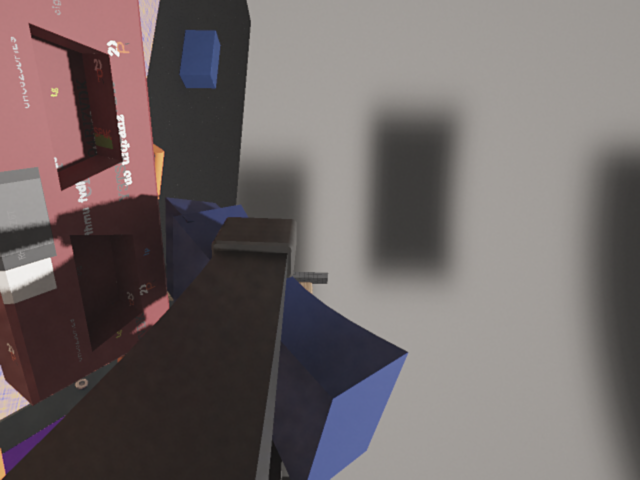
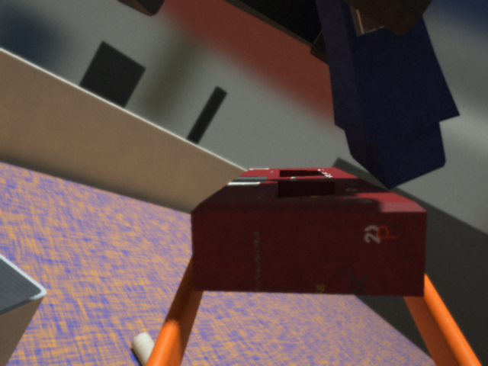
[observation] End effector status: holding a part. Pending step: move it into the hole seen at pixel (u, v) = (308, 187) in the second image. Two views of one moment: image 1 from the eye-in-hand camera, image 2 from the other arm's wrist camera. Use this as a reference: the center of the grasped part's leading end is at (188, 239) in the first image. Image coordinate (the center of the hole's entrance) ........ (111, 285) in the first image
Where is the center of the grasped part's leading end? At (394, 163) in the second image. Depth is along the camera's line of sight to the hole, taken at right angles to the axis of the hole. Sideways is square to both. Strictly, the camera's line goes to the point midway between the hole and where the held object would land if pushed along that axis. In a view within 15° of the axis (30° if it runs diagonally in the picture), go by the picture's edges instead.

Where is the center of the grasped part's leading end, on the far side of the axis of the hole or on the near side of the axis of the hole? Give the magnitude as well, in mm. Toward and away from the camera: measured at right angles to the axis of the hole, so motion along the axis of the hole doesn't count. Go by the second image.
11.4 mm to the far side
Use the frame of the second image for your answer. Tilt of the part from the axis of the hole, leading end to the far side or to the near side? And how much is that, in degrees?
15° to the far side
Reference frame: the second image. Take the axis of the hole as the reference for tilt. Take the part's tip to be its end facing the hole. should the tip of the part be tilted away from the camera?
no
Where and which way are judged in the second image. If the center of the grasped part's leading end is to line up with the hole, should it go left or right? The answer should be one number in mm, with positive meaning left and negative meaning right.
20.0
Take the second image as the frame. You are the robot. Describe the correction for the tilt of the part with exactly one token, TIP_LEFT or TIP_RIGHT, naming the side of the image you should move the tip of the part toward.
TIP_LEFT
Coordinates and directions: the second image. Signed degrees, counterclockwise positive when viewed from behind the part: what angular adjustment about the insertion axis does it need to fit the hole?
-2
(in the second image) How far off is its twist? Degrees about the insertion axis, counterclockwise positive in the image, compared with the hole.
+2
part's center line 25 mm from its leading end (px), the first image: (231, 289)
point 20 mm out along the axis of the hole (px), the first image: (160, 311)
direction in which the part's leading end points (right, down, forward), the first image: [-0.63, -0.50, 0.60]
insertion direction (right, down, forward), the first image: [-0.84, -0.25, 0.48]
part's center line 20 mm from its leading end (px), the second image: (377, 85)
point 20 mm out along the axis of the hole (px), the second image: (308, 102)
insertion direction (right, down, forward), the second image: [0.02, 0.99, 0.11]
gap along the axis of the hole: 4.8 mm
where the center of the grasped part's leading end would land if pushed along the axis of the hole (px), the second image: (394, 182)
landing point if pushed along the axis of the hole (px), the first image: (177, 235)
